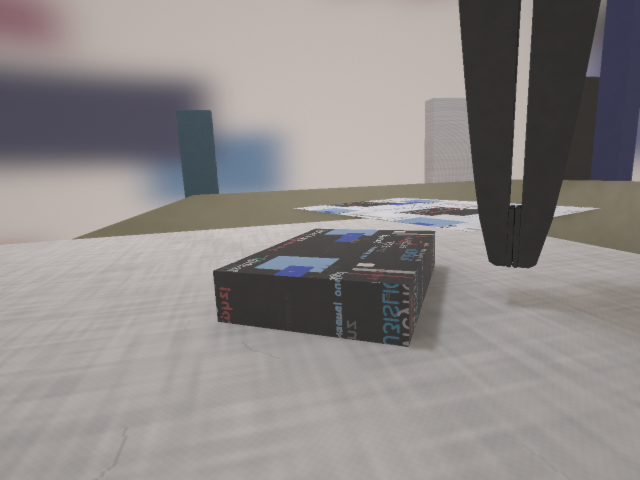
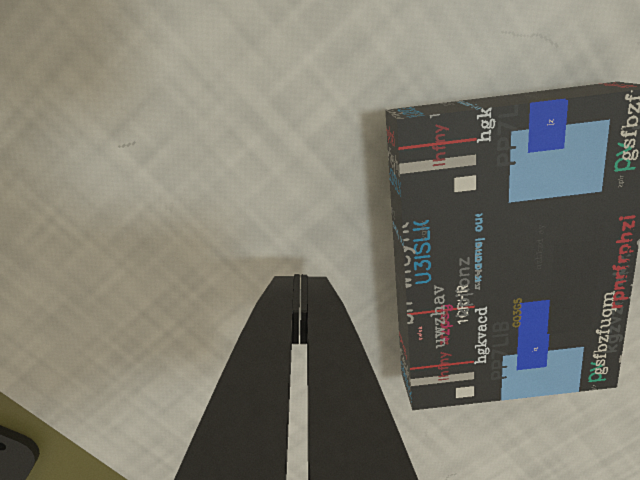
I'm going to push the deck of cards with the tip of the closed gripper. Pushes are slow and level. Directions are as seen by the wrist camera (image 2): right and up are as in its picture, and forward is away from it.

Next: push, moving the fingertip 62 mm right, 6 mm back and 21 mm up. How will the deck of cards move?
It slides, and turns clockwise by about 25° (seen from above).
